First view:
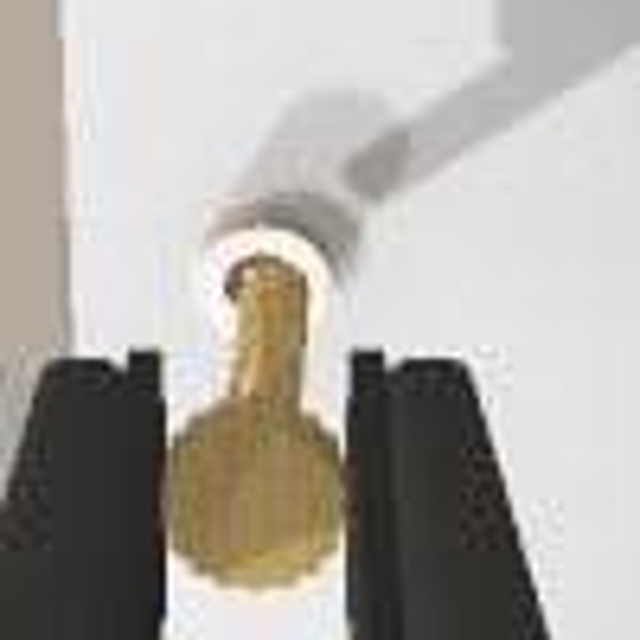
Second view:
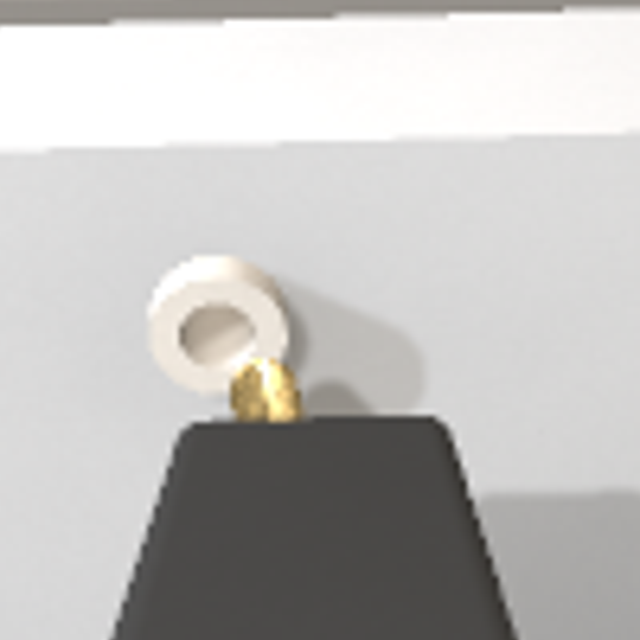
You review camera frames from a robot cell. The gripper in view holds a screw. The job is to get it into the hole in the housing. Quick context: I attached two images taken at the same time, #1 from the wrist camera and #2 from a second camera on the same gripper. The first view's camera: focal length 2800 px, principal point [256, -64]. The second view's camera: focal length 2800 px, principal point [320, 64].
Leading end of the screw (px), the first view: [276, 288]
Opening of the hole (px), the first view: [262, 285]
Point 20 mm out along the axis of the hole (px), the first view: [263, 452]
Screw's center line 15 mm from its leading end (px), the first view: [264, 395]
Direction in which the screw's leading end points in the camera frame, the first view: [0.06, -0.36, 0.93]
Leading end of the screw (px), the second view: [263, 387]
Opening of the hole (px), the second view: [217, 336]
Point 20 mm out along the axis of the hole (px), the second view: [208, 498]
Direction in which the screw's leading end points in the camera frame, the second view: [-0.10, -0.39, 0.91]
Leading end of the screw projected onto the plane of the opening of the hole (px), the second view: [265, 346]
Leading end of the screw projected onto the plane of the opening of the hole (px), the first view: [275, 247]
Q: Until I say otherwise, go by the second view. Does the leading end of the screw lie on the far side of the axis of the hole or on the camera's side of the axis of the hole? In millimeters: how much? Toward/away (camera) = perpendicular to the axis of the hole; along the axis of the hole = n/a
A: 0.7 mm to the far side
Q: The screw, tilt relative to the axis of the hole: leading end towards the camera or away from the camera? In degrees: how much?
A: Can't tell exactly from this view: probably between 15 degrees towards and 16 degrees away. I'd look again from closer, or from another side.
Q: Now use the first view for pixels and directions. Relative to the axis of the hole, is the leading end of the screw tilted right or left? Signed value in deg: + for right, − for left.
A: 3
